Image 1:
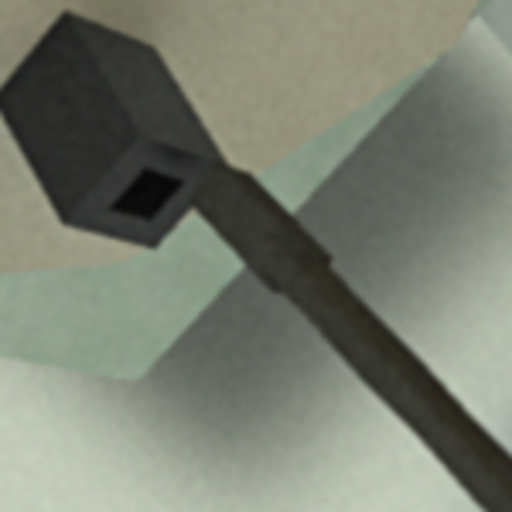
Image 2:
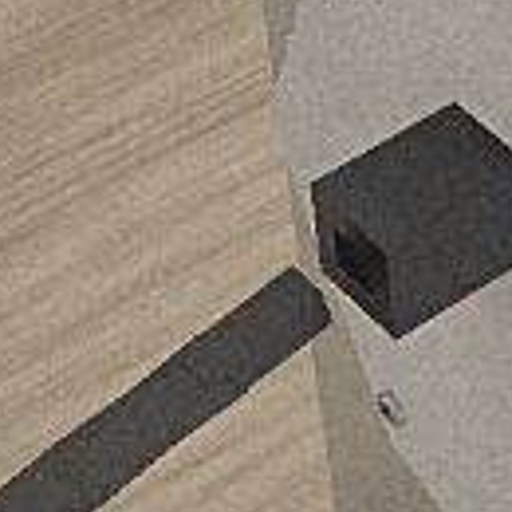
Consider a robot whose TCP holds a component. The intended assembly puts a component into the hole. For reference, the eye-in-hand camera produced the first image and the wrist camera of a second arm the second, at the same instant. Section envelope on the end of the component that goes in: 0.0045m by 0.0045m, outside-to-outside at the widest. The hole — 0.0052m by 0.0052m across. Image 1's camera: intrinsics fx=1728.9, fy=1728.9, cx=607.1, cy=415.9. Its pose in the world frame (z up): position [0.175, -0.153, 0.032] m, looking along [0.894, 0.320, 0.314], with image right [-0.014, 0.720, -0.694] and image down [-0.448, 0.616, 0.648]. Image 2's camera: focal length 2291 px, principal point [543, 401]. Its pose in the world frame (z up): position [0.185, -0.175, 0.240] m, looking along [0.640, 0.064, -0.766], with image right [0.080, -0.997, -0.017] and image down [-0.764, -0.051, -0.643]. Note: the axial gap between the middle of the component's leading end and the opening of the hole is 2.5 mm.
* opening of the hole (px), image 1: [148, 195]
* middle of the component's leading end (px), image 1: [218, 186]
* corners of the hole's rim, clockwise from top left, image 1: [144, 167], [187, 181], [151, 221], [108, 209]
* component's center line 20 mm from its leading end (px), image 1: [347, 322]
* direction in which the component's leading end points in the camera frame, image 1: [-0.64, -0.63, 0.45]
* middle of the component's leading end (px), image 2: [313, 293]
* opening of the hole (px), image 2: [352, 262]
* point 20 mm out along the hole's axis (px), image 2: [161, 376]
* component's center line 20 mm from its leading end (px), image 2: [135, 430]
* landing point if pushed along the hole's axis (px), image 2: [335, 279]
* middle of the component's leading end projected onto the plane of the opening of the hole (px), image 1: [206, 166]

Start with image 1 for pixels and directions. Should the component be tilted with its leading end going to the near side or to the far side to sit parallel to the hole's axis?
near side

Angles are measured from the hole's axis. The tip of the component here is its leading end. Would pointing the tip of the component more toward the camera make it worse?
No

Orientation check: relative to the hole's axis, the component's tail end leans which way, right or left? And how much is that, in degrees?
8.8 deg right

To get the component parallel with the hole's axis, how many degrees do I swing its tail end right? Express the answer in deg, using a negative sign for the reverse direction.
-8.8
